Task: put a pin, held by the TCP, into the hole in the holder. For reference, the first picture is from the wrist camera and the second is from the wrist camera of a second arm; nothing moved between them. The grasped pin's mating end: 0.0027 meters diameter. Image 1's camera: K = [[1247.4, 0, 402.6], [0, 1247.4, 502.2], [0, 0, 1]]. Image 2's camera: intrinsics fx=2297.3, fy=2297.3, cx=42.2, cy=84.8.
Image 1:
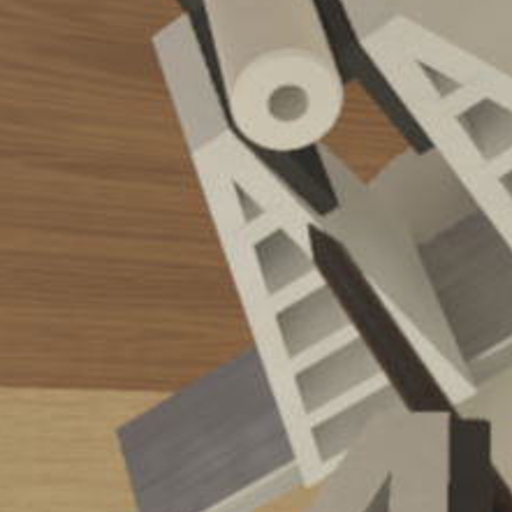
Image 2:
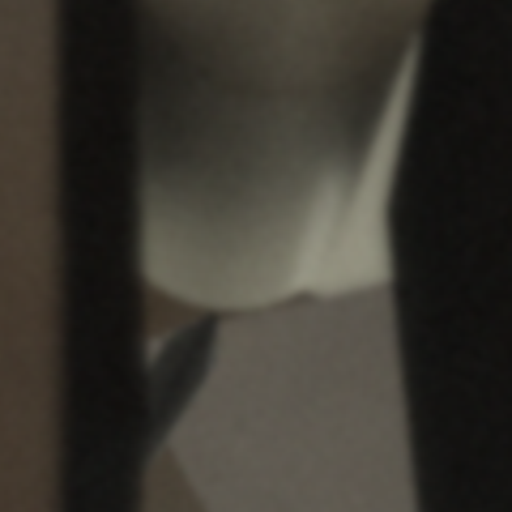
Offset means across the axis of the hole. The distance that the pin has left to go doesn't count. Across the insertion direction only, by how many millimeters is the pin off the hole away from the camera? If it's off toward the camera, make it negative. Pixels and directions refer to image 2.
+1.0 mm
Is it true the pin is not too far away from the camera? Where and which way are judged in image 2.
No
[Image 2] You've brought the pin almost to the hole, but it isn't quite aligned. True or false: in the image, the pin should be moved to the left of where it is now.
True
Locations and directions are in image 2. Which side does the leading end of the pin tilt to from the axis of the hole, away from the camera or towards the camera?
Away
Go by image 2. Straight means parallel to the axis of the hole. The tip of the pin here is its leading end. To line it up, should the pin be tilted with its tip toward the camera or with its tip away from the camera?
Tilt it 8° with its tip toward the camera.
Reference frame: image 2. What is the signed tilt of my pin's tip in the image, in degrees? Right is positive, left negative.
9°
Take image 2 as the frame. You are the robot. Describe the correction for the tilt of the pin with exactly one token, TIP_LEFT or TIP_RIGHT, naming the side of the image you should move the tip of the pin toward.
TIP_LEFT
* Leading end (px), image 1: [308, 224]
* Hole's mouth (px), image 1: [288, 103]
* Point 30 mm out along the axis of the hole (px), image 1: [363, 355]
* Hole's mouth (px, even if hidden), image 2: [227, 198]
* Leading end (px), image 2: [214, 316]
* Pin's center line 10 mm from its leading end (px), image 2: [160, 400]
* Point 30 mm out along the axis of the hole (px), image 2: [175, 423]
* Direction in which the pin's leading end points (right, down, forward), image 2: [0.20, -0.49, -0.85]
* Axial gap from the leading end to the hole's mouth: 16.0 mm
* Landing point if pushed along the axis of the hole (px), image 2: [248, 178]
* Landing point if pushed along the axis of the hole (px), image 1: [274, 102]
